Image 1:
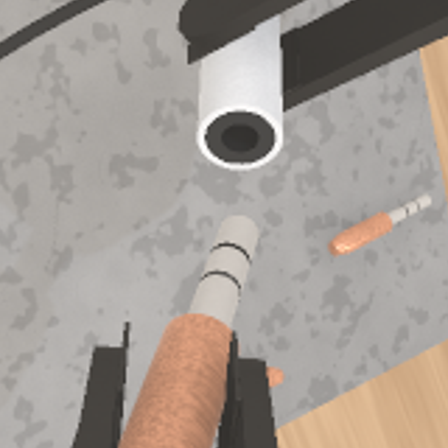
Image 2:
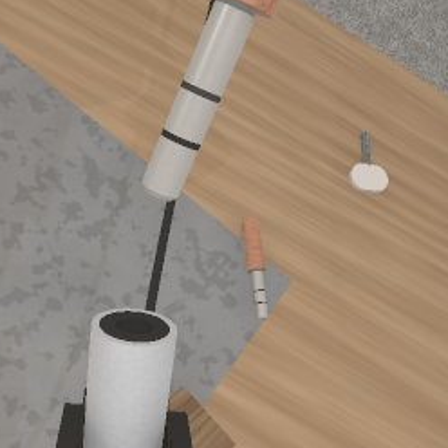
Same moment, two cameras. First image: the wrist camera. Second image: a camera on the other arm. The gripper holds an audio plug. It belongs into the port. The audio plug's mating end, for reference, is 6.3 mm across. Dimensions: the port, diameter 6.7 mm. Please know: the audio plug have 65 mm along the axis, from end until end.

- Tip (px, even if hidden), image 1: (240, 228)
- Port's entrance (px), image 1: (240, 138)
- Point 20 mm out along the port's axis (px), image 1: (239, 218)
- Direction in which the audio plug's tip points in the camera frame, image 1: [0.22, -0.56, 0.80]
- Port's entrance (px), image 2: (134, 326)
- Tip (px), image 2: (157, 195)
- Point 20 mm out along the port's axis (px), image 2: (145, 217)
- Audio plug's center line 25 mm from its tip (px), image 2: (223, 38)
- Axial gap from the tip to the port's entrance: 24 mm
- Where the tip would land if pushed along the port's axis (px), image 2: (143, 330)
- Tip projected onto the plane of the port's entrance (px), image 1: (241, 129)

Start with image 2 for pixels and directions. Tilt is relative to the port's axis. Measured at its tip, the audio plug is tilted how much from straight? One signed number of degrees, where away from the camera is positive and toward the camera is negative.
-2°

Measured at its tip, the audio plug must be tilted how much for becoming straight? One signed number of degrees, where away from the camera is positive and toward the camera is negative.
+2°

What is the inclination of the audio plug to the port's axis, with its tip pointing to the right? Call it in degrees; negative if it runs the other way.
-17

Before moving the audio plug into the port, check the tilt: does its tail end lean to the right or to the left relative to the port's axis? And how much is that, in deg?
Right, 17°
